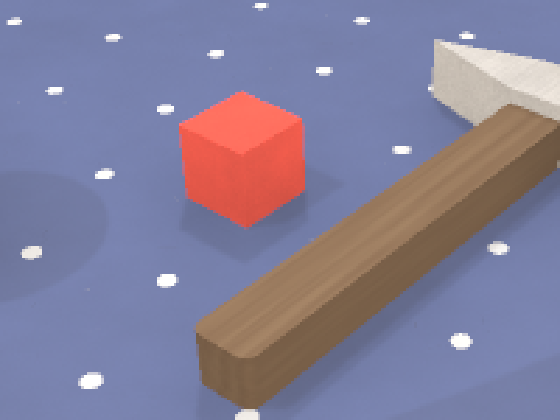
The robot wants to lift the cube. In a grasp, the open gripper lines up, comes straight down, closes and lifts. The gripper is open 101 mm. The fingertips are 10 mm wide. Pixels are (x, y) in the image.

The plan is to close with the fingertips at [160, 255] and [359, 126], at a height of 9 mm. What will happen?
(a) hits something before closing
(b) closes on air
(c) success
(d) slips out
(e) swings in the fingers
c
